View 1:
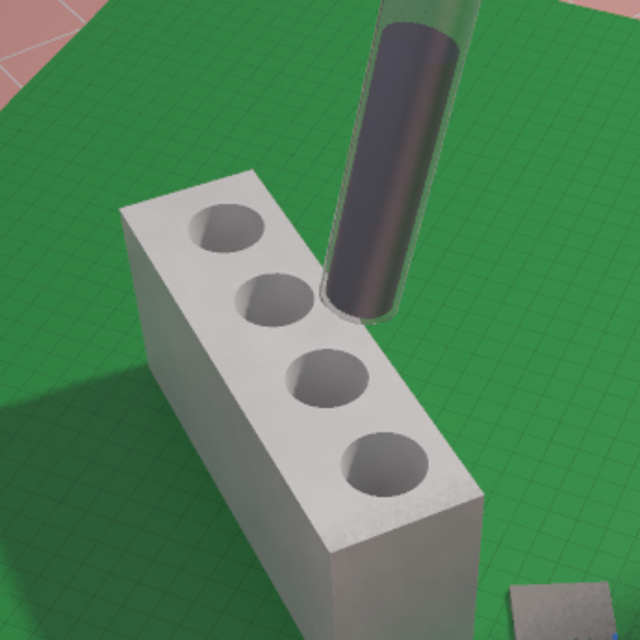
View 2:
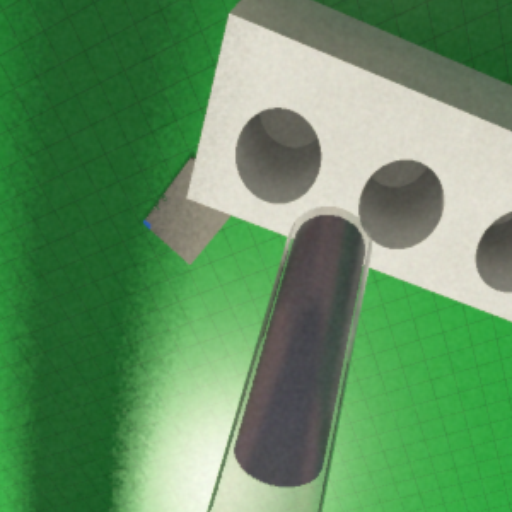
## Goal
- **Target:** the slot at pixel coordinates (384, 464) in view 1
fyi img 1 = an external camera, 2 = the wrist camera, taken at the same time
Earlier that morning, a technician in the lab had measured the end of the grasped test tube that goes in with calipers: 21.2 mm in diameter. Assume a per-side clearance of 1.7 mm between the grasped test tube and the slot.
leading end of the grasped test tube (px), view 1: (357, 301)
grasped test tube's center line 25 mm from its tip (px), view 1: (378, 218)
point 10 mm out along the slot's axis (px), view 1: (384, 438)
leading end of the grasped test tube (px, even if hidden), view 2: (330, 244)
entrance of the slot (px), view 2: (278, 157)
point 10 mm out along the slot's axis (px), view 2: (274, 168)
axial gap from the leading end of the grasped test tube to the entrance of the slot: 43 mm
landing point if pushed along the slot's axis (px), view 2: (337, 187)
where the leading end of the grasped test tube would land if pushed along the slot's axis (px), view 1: (360, 418)

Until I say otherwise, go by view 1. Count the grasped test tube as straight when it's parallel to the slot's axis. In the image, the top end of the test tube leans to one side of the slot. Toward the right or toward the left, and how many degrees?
Toward the right, 13°

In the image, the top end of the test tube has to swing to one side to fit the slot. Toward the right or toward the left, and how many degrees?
Toward the left, 13°

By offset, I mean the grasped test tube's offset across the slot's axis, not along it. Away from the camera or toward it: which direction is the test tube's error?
Away from the camera.

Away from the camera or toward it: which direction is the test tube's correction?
Toward the camera.

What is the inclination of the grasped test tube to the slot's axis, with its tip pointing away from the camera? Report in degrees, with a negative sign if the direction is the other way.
-5
